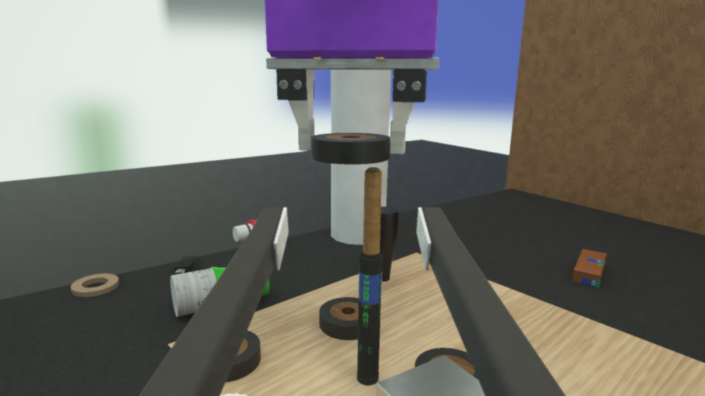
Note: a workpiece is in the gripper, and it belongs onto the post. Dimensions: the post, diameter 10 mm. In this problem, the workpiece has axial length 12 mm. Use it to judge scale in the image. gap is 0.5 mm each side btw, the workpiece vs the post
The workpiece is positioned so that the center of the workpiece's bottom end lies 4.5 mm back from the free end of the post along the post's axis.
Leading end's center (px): (350, 157)
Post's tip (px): (373, 168)
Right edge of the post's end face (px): (378, 168)
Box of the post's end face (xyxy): [368, 167, 378, 169]
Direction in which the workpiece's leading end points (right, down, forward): [-0.01, 0.97, 0.25]
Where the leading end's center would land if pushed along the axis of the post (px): (350, 165)
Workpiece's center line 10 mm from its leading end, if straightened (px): (350, 140)
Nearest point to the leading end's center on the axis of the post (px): (373, 160)
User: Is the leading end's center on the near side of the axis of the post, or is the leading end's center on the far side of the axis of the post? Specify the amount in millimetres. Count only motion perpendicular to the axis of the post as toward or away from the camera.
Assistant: Unclear from this view: somewhere between 4 mm to the far side and 16 mm to the far side. A closer look or another angle would help.
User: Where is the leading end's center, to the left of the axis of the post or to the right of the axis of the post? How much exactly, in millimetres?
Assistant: 13 mm left
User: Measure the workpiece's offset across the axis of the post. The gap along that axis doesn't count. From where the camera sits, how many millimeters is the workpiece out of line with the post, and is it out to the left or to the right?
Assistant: 13 mm, to the left
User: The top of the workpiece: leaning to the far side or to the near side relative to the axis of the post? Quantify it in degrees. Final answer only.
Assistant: 1 degree to the far side
